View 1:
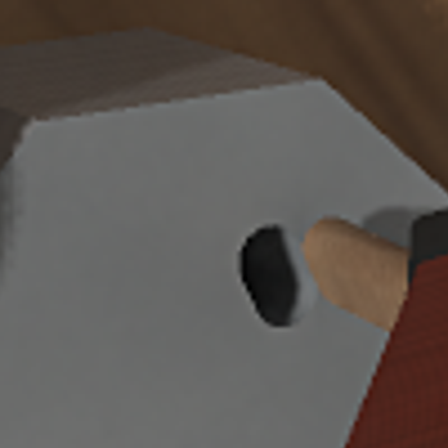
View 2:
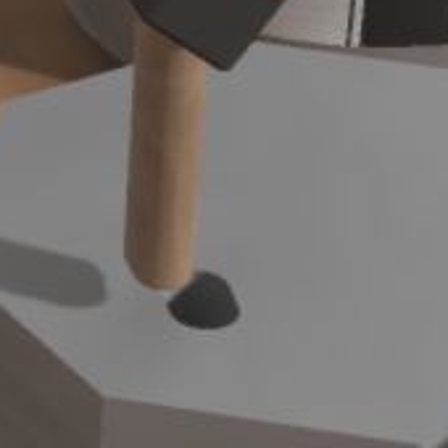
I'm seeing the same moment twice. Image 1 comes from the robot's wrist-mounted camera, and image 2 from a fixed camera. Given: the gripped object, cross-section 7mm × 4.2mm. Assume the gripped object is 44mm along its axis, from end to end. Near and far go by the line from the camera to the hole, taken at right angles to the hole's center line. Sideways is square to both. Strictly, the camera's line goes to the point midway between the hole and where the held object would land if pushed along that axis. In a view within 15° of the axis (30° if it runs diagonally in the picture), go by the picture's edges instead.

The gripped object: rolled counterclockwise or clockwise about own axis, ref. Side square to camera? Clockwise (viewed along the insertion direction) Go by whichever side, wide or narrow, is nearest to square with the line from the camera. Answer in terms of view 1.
Clockwise
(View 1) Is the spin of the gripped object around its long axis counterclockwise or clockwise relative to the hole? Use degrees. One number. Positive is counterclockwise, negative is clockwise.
2
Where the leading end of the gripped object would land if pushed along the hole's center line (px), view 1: [315, 252]
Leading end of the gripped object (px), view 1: [333, 259]
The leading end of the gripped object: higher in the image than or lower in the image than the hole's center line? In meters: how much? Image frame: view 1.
0.0027 m higher
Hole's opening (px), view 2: [199, 299]
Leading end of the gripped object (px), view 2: [156, 268]
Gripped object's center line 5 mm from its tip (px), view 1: [367, 276]
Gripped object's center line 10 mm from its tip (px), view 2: [164, 144]
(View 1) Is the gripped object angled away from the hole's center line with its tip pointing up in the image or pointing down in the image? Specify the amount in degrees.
2° up
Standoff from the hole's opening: 0.0029 m
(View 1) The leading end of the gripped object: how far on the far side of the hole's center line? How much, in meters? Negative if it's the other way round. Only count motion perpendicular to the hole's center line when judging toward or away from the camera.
0.0021
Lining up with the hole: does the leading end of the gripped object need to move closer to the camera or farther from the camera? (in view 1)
Closer
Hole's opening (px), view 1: [278, 276]
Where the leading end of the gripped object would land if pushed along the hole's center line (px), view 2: [154, 302]
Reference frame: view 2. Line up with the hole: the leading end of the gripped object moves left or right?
Right
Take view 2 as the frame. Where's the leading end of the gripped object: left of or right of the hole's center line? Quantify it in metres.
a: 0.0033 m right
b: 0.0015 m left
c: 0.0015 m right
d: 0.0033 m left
d
